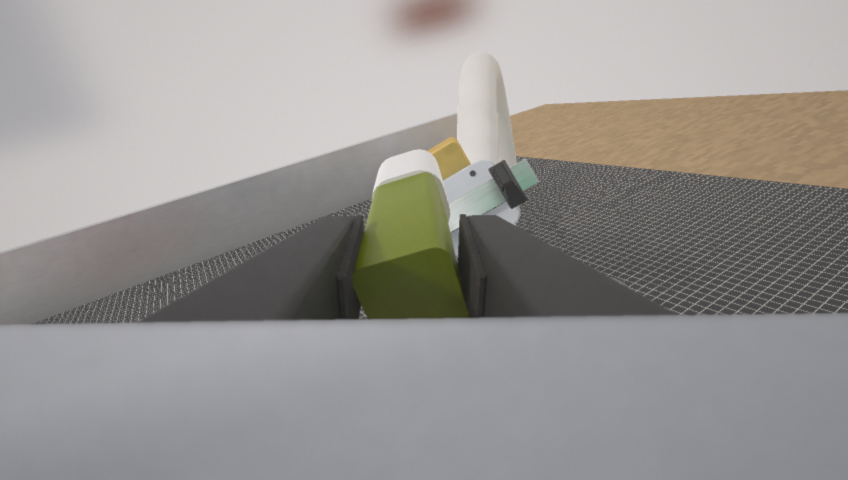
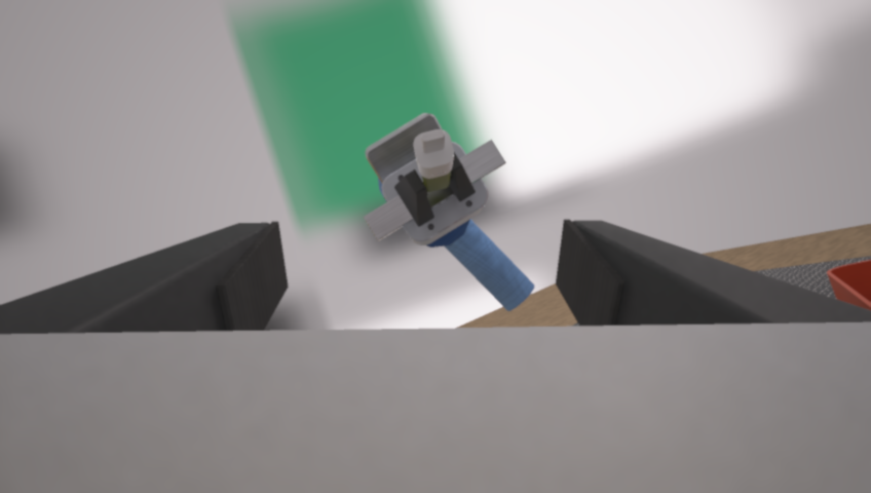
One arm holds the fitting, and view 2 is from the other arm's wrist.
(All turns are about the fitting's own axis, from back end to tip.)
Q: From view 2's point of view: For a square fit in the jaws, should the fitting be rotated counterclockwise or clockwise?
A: Counterclockwise
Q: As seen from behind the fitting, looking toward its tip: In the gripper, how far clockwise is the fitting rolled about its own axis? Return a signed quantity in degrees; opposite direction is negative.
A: -17.3
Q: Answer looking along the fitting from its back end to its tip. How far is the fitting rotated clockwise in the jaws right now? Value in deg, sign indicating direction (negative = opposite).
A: -17.3
